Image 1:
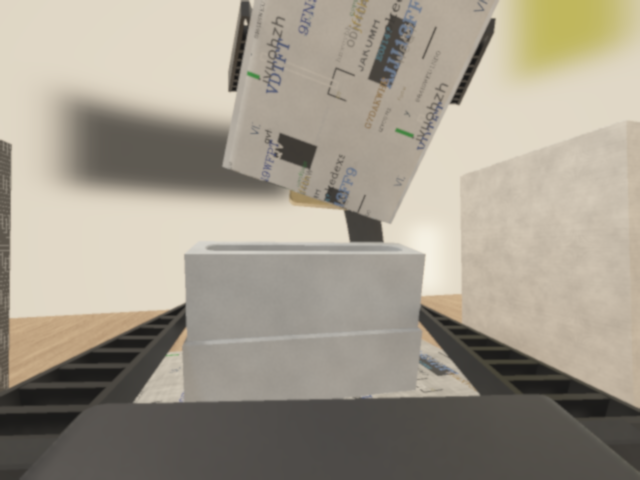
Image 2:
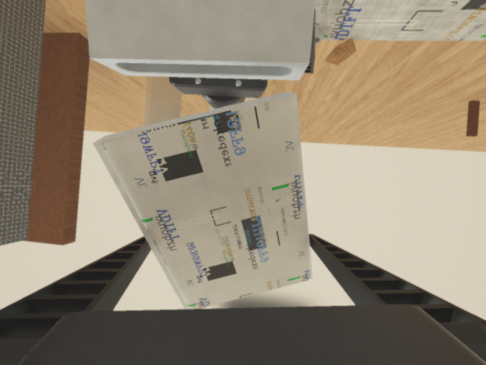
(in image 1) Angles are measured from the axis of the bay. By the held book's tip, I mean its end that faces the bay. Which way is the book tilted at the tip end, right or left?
Left

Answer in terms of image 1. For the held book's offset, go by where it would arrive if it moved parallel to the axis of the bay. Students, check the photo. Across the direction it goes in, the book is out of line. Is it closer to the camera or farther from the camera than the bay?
Farther

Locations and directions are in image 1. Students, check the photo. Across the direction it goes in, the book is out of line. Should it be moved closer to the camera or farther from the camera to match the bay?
Closer

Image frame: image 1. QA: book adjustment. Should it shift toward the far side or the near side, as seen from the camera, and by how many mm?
Near side, 20 mm

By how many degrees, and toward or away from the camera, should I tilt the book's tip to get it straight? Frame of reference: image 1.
16 degrees, toward the camera.

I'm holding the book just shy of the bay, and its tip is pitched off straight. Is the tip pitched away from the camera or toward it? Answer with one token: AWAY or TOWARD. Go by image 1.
AWAY

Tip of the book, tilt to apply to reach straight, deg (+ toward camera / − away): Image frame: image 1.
16°
